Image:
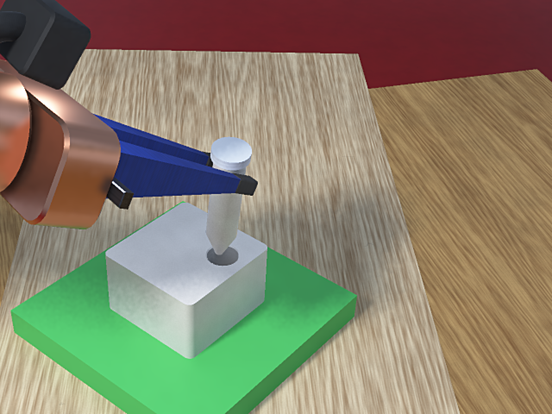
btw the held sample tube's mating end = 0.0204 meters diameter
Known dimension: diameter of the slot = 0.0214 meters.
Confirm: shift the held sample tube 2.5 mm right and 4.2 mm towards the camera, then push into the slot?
No. That move goes the wrong way. Tilt the held sample tube's back end 4.3° left and 6.1° away from the camera, pivoting on its bottom. Move the held sample tube 2.5 mm right and 4.2 mm away from the camera. Then guide it straight in.
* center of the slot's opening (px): (222, 254)
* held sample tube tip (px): (219, 252)
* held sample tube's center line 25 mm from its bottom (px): (222, 225)
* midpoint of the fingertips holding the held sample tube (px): (235, 174)
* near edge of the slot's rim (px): (222, 265)
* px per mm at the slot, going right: 1.5
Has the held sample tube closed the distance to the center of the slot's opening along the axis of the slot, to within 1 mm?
no
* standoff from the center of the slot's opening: 5.7 mm
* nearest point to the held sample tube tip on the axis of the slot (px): (222, 248)
